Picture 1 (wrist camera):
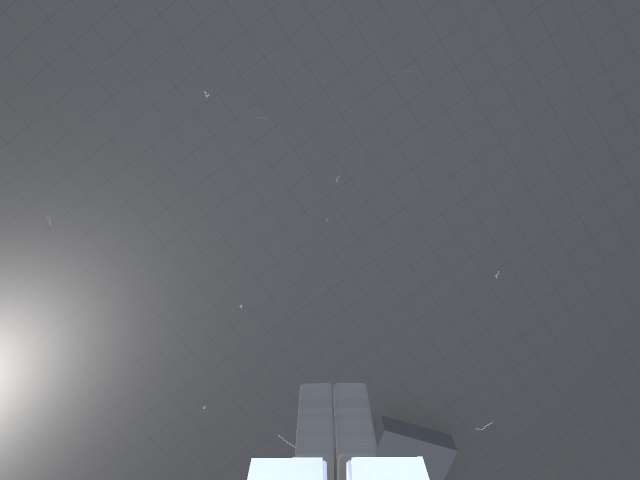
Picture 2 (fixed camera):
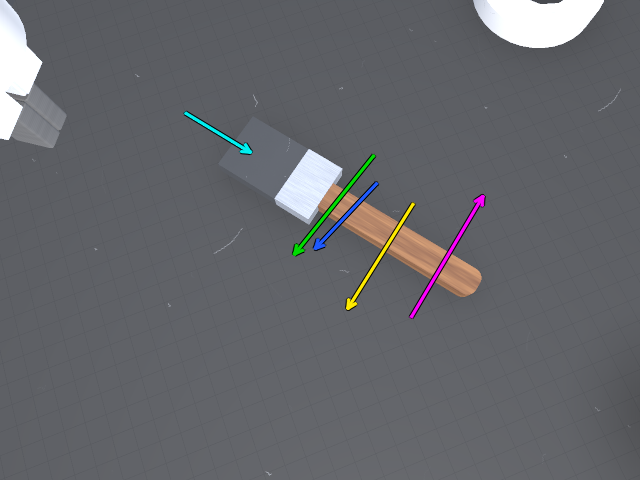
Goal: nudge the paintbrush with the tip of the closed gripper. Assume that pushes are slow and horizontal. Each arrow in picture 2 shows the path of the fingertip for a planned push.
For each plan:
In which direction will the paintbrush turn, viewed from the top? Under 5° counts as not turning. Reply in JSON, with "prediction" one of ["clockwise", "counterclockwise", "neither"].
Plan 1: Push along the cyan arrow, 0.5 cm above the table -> {"prediction": "neither"}
